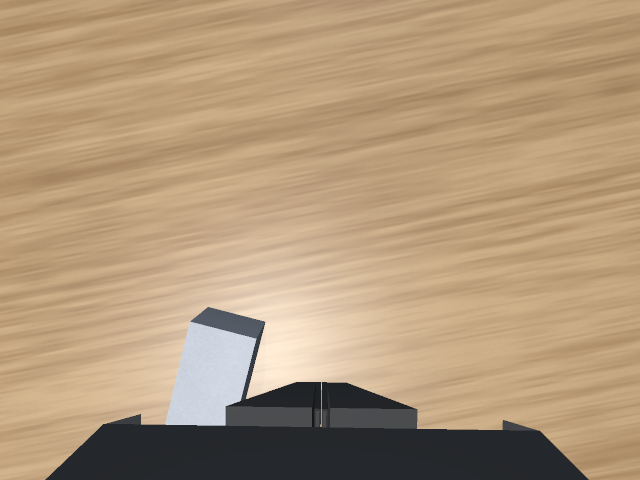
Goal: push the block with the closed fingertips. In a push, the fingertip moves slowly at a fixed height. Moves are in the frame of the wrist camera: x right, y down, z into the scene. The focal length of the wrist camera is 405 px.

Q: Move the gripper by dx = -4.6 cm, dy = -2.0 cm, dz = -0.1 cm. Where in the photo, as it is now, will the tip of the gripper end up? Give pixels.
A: (188, 347)

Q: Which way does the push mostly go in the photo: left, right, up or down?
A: left

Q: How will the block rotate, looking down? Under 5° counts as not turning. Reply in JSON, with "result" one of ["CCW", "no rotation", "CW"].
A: {"result": "CCW"}

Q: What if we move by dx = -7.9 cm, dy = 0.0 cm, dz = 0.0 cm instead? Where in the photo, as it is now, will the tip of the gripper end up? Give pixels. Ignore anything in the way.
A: (92, 405)

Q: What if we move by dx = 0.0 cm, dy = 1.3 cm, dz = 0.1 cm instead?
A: (321, 442)
